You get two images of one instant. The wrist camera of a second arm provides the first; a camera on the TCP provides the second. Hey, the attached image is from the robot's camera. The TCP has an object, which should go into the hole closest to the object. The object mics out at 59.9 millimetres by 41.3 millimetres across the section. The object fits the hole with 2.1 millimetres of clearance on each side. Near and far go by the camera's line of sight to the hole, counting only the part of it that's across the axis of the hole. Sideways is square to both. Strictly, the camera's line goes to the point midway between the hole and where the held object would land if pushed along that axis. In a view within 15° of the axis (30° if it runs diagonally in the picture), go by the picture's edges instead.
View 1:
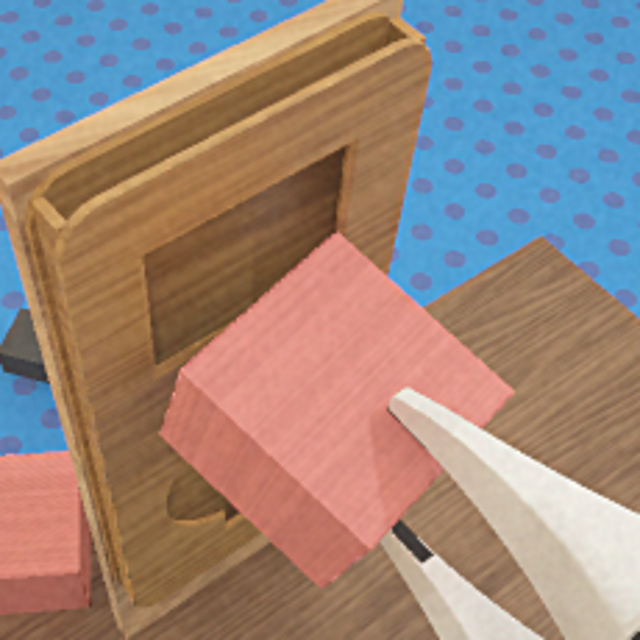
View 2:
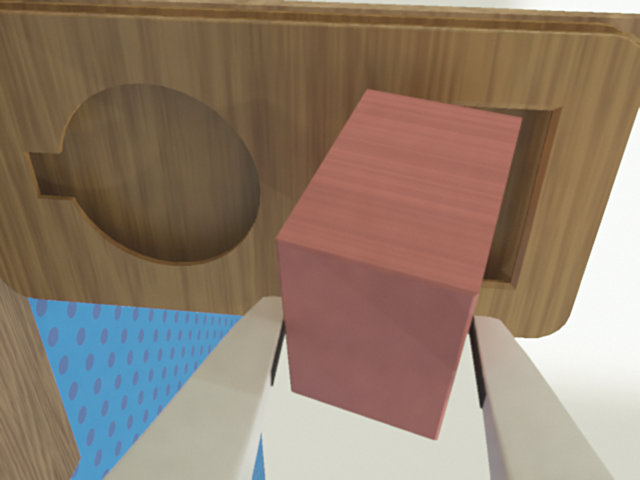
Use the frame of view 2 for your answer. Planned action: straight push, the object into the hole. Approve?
No. Swing the object's tail end 17° to the right and 8° toward the viewer, pivoting on its leading end. Move the object 8.3 mm to the right and 12.9 mm away from the viewer. Then slide it straight in.
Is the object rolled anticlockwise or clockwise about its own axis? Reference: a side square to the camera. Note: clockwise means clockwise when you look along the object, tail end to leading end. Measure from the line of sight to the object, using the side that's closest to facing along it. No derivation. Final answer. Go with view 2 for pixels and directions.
Anticlockwise
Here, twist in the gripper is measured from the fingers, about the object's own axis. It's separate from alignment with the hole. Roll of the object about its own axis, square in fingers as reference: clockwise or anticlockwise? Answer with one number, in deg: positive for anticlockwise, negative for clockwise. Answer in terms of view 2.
+2
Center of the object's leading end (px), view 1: [244, 335]
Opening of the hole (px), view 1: [251, 264]
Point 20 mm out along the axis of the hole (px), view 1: [298, 311]
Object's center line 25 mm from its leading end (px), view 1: [311, 397]
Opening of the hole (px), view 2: [458, 202]
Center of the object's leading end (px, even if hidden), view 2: [429, 188]
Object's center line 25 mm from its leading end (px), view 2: [407, 244]
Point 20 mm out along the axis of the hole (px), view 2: [464, 236]
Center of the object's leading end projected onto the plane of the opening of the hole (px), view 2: [427, 171]
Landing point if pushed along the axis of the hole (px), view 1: [220, 309]
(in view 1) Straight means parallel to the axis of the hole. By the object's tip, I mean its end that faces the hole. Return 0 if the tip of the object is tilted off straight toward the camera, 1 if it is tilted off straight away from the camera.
0
